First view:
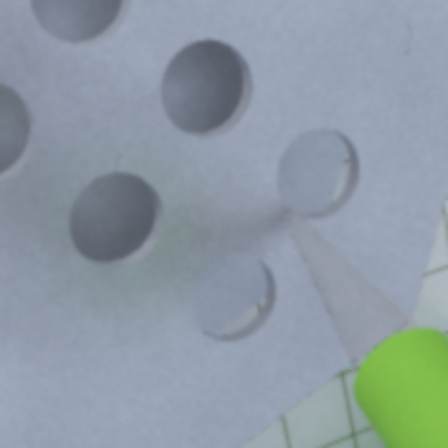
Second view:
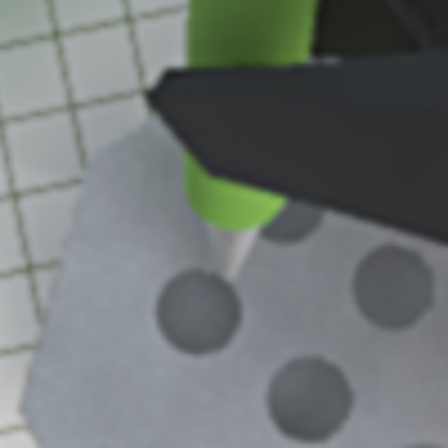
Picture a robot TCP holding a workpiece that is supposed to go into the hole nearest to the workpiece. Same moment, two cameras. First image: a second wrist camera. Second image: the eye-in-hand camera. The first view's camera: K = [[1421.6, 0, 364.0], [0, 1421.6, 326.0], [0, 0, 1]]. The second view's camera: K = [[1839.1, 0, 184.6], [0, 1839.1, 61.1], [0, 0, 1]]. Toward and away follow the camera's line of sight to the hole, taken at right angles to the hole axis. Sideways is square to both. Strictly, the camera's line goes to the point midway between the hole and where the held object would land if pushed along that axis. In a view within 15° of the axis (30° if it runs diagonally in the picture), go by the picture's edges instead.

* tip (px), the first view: [291, 216]
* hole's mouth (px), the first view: [318, 174]
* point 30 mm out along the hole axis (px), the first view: [447, 238]
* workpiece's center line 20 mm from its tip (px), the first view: [364, 318]
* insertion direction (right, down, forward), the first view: [-0.47, -0.31, 0.83]
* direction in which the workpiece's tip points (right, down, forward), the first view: [-0.44, -0.61, 0.66]
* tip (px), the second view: [228, 274]
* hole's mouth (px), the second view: [198, 312]
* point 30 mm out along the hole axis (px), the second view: [206, 313]
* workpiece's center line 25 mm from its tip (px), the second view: [234, 197]
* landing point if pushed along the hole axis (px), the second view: [228, 274]
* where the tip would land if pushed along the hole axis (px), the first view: [290, 215]
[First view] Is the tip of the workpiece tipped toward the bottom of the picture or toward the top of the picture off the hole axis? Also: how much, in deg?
16.8° up
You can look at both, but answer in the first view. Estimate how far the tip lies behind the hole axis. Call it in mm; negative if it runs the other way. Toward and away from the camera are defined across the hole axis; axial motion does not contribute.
-0.8
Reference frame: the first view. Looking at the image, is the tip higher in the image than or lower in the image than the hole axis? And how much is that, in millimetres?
6.0 mm lower
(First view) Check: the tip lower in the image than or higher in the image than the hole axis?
lower
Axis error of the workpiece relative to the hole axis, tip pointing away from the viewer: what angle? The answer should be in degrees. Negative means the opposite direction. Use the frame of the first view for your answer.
-11.1
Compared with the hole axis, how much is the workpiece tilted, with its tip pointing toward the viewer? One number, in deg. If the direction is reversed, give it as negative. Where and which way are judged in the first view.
11.1
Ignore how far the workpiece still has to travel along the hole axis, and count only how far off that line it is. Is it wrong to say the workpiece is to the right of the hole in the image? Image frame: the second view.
No
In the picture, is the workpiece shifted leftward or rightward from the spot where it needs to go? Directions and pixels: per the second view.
It's shifted rightward.
